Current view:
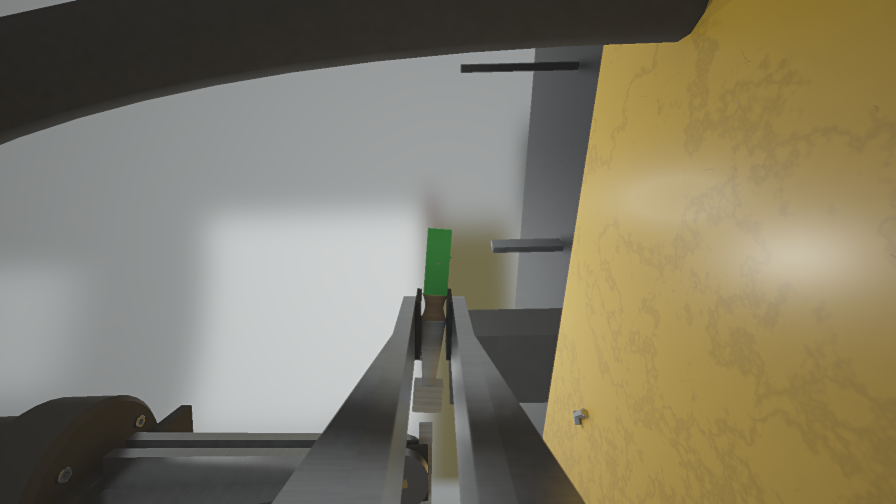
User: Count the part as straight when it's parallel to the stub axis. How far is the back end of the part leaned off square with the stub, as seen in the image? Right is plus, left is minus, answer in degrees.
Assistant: 3°
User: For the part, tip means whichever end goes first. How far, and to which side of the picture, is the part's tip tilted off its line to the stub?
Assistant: 3° to the left
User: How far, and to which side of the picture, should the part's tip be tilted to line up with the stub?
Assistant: 3° to the right
